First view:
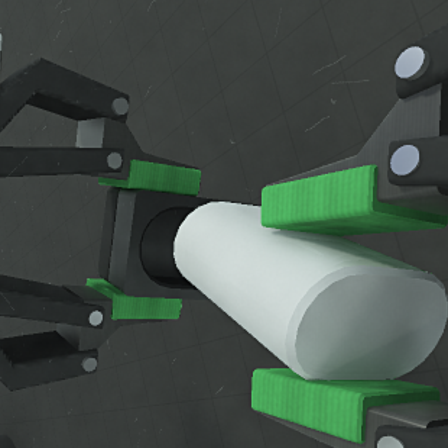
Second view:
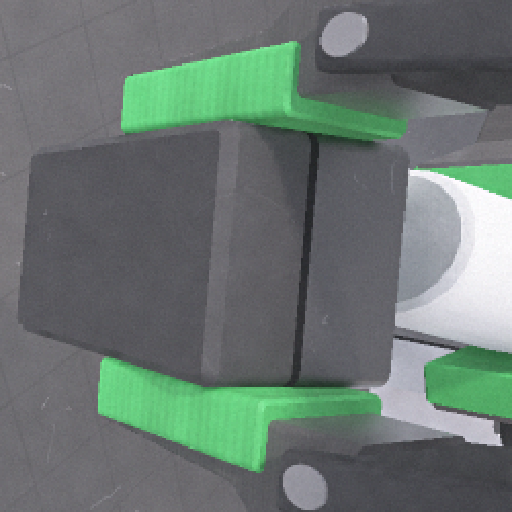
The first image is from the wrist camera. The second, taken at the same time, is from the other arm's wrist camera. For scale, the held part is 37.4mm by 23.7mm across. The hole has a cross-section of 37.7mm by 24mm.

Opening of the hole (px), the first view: (197, 249)
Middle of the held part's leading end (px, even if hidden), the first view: (233, 245)
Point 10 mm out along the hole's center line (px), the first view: (212, 254)
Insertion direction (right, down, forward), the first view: [-0.33, -0.22, 0.92]
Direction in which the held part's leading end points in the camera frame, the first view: [-0.30, -0.36, 0.88]
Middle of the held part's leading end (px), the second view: (348, 237)
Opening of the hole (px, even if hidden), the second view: (254, 256)
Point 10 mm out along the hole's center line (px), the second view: (301, 260)
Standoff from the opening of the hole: 20 mm
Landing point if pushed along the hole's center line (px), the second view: (256, 229)
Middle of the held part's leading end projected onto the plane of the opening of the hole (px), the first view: (199, 235)

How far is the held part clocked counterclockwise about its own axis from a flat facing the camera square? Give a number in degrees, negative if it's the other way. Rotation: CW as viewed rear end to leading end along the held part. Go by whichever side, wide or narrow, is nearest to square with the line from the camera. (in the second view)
-13

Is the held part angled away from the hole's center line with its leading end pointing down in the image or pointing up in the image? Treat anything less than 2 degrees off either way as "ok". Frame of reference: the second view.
Up

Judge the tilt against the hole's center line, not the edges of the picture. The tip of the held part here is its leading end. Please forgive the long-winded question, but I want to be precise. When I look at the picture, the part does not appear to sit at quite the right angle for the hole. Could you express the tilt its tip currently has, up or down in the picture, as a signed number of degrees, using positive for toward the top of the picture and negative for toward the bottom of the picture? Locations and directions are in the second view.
+9°

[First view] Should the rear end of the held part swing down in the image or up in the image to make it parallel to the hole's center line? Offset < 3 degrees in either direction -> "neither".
Up

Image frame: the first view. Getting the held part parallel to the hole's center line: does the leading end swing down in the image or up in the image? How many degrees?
9 degrees down
